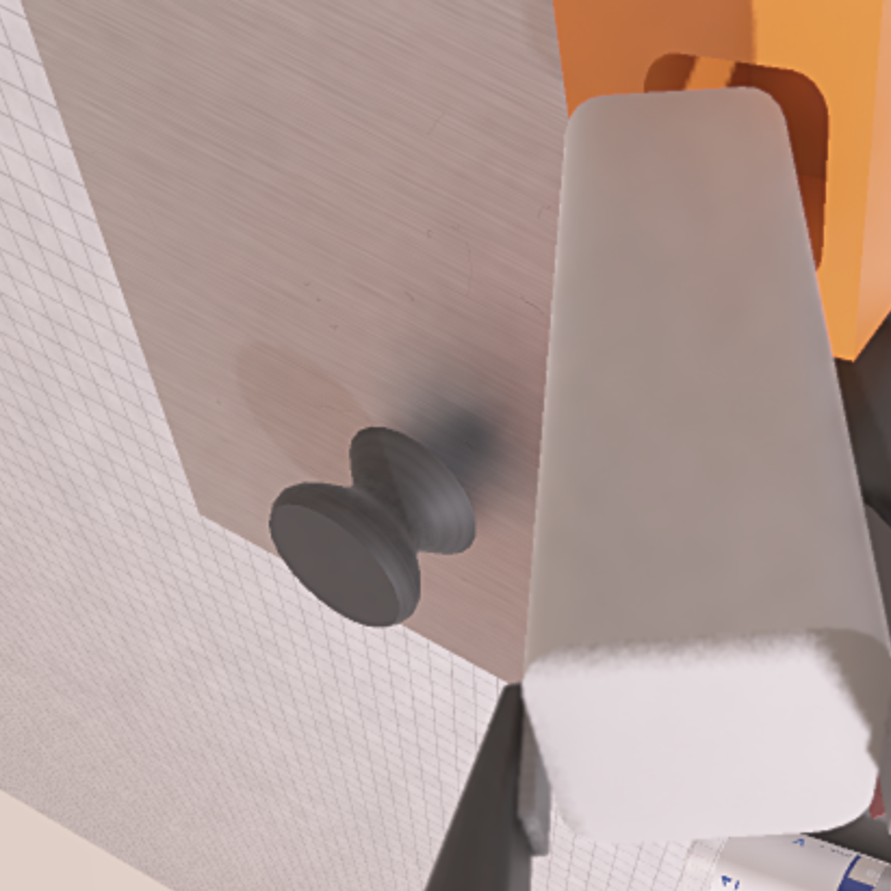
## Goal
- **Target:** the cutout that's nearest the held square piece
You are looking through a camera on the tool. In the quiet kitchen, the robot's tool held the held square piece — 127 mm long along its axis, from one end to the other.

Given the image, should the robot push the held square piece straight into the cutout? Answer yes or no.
No. Tilt the held square piece's back end 21 degrees toward the top of the picture and 21 degrees away from the viewer, pivoting on its tip. Move the held square piece 2 mm toward the bottom of the picture and 4 mm away from the viewer. Then guide it straight in.
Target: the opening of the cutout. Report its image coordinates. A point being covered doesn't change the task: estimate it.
(735, 175)
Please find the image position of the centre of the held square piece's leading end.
(680, 209)
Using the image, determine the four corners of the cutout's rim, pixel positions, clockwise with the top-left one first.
(640, 47), (831, 75), (820, 291), (657, 256)
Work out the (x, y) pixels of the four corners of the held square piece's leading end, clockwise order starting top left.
(558, 98), (787, 84), (782, 303), (590, 315)
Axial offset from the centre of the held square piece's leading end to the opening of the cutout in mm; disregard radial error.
26 mm
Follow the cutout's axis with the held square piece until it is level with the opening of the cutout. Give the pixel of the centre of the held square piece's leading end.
(740, 153)
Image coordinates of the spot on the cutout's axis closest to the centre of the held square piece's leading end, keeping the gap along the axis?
(675, 232)
